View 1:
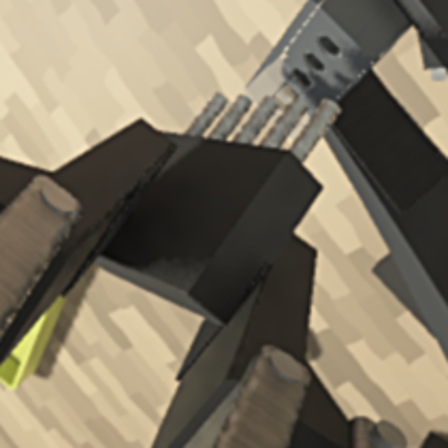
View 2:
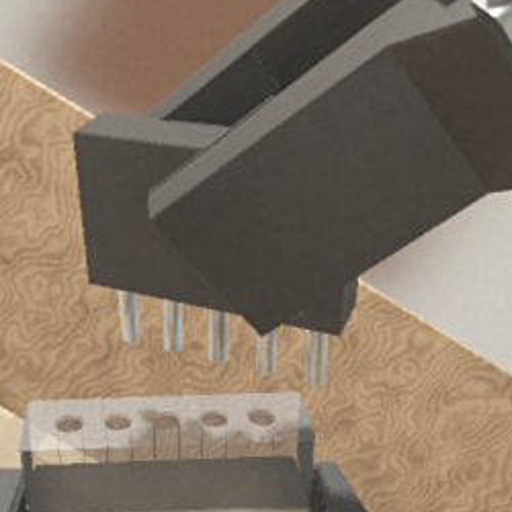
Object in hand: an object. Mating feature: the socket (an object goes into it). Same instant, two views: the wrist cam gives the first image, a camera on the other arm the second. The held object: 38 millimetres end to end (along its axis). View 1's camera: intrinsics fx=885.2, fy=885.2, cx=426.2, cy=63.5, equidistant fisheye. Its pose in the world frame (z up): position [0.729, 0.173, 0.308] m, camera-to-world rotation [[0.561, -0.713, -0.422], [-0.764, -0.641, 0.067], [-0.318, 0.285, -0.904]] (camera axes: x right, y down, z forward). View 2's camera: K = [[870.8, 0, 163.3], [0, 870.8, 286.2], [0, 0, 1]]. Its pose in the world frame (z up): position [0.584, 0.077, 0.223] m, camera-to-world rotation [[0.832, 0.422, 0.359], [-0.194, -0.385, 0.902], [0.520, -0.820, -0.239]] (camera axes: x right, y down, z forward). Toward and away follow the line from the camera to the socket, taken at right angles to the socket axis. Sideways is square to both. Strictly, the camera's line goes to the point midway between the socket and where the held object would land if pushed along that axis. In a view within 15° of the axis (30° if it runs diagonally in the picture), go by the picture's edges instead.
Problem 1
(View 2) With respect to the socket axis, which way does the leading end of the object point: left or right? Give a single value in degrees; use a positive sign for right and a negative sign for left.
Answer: 2.0
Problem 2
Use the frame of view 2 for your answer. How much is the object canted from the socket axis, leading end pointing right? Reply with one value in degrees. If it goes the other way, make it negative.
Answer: 2.0
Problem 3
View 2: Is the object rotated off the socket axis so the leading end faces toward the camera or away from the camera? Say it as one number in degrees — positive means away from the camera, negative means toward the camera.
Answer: 7.9
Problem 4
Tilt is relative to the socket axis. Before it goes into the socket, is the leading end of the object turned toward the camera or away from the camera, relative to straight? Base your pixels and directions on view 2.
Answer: away
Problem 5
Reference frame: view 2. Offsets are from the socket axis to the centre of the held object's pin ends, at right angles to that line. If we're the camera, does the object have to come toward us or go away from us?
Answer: toward us
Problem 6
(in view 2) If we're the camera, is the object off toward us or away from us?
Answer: away from us
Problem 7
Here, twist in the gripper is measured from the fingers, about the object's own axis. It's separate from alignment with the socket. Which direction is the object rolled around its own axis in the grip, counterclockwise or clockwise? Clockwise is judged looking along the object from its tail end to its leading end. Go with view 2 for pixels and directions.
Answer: Clockwise
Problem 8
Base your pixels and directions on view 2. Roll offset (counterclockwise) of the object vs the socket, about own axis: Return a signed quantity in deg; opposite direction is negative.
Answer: -28.4
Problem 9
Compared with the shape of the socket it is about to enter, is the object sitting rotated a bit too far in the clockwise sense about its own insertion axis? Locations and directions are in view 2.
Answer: Yes
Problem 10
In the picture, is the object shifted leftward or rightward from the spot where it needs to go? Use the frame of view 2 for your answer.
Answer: It's shifted rightward.
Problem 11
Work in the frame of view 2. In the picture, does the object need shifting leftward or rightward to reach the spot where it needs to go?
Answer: It needs shifting leftward.
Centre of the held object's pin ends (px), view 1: (272, 101)
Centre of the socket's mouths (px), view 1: (301, 79)
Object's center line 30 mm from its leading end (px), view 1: (168, 242)
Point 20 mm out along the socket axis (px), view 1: (228, 151)
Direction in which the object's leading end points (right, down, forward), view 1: [0.49, -0.73, 0.48]
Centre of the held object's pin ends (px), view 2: (219, 357)
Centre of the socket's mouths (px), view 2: (166, 419)
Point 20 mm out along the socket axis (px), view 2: (165, 310)
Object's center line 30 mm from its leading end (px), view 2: (215, 188)
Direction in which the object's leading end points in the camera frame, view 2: [0.05, 0.86, 0.52]
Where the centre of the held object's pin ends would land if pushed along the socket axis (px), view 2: (218, 416)
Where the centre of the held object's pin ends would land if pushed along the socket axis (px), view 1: (313, 60)
